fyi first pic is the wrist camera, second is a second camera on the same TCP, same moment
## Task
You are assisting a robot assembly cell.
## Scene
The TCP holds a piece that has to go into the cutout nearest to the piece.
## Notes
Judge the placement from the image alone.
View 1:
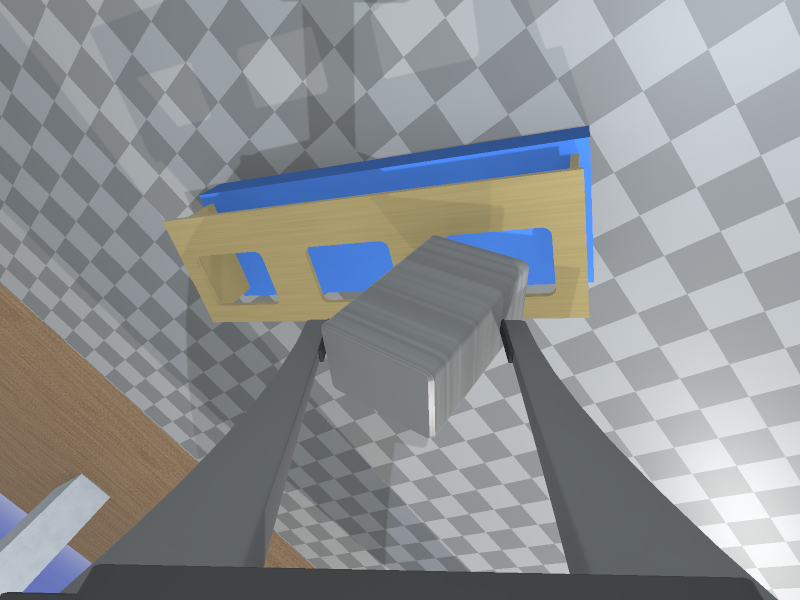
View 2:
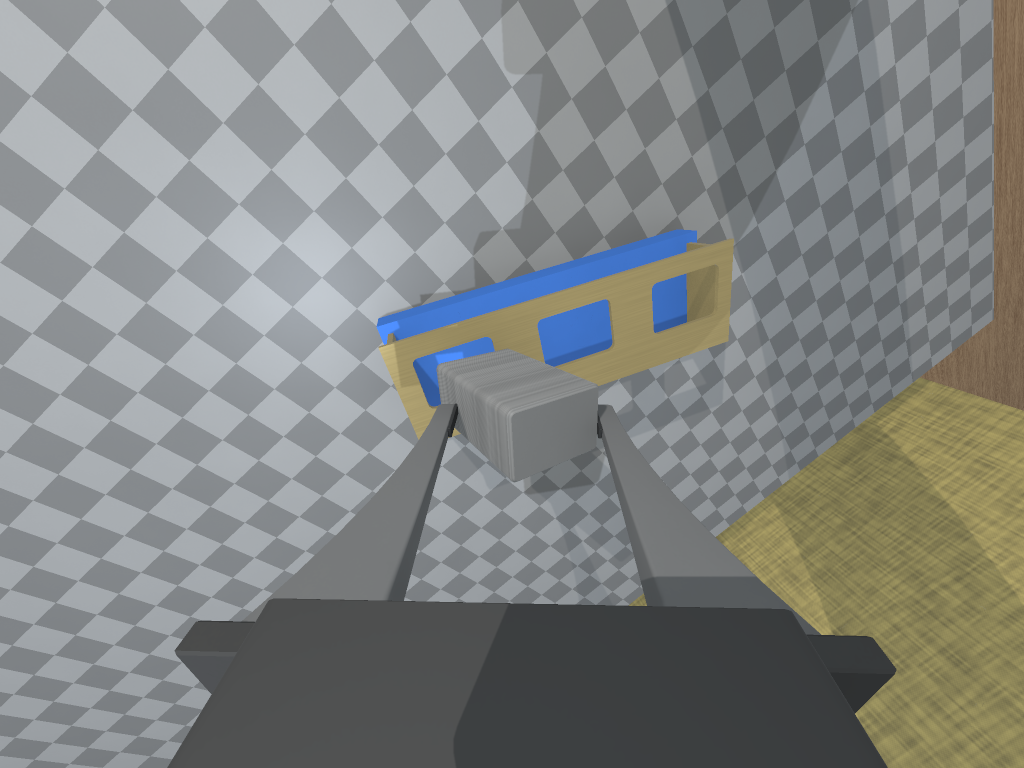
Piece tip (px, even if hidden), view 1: (476, 277)
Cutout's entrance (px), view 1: (499, 265)
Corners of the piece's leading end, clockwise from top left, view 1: (434, 235), (527, 262), (520, 320), (435, 290)
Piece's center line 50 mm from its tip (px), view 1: (401, 356)
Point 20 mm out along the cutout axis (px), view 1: (491, 291)
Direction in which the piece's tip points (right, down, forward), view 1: [0.58, -0.52, 0.63]
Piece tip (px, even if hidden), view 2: (477, 382)
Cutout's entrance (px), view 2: (460, 373)
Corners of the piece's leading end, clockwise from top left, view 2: (437, 365), (508, 349), (511, 397), (444, 416)
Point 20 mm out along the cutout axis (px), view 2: (465, 389)
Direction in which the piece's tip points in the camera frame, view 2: [-0.53, -0.30, 0.80]
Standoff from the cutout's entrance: 1.24 cm
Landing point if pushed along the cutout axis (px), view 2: (472, 372)
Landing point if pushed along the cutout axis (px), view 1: (482, 262)
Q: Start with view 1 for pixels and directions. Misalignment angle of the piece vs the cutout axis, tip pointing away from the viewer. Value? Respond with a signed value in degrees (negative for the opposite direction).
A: -8
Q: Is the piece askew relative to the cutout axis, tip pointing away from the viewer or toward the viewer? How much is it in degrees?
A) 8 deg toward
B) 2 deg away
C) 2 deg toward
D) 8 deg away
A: A
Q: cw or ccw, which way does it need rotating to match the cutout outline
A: ccw
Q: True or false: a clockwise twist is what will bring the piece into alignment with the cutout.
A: False
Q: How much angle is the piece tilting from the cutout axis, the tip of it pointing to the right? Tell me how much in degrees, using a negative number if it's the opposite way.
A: 16
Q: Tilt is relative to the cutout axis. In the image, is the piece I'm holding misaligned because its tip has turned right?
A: Yes
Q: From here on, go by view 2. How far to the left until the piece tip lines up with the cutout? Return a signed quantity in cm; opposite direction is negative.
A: 0.63
